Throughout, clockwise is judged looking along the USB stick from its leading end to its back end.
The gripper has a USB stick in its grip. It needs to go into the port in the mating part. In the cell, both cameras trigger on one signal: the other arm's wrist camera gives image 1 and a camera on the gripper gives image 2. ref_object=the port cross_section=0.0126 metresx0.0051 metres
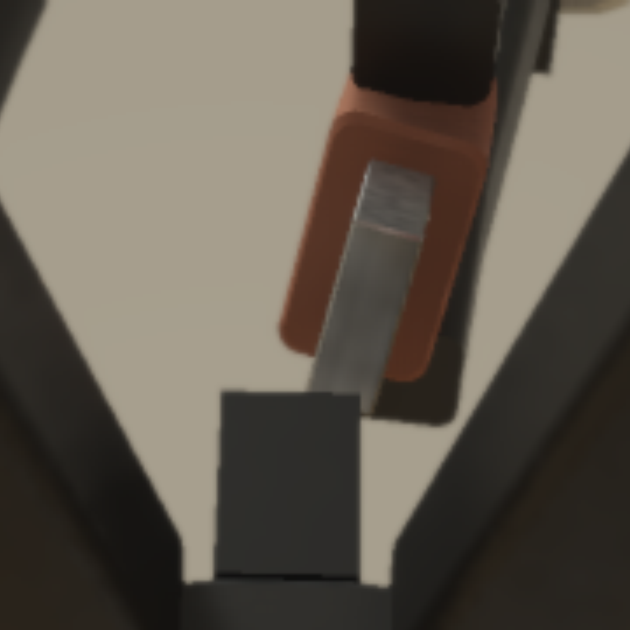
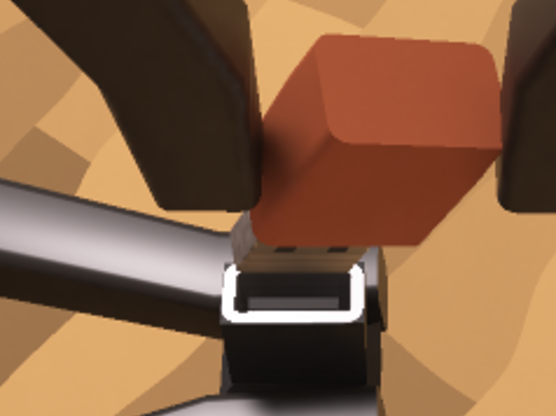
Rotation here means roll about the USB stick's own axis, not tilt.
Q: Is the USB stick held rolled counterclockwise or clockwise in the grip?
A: clockwise
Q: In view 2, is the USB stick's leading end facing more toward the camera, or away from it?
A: away
